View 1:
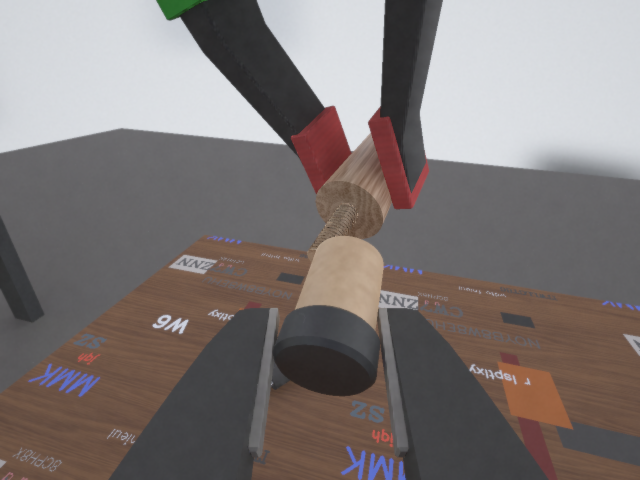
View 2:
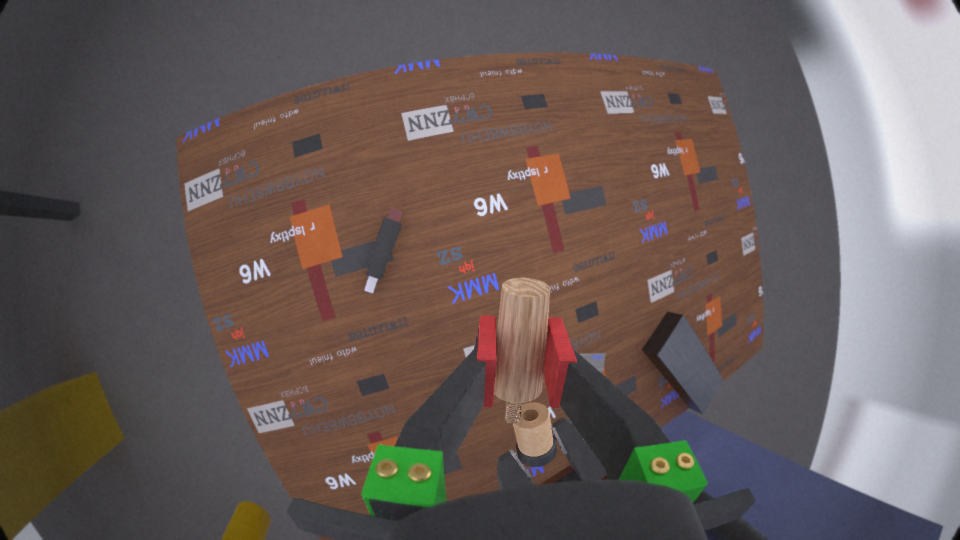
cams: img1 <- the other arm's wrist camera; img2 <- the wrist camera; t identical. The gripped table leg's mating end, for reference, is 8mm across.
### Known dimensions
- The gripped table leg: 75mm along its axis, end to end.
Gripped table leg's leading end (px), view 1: (318, 258)
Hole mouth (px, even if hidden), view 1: (348, 261)
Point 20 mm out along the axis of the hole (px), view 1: (358, 219)
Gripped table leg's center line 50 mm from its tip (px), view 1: (374, 170)
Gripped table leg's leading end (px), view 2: (512, 418)
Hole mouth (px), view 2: (530, 415)
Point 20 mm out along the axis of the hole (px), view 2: (525, 387)
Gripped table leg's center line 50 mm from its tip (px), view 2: (521, 339)
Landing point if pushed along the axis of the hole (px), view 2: (512, 420)
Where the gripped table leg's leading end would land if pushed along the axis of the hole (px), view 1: (317, 261)
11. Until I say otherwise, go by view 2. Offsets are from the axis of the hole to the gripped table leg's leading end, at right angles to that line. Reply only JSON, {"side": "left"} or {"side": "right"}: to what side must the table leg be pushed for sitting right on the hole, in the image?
{"side": "right"}
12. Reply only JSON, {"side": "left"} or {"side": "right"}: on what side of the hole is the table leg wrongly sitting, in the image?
{"side": "left"}
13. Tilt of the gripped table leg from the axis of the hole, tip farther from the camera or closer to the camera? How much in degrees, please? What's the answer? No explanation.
Farther, 1°
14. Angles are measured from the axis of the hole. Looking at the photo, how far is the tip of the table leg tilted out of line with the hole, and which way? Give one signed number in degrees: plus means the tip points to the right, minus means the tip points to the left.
-14°
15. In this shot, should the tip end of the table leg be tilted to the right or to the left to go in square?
It should be tilted to the right.
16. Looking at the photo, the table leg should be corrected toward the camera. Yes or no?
No
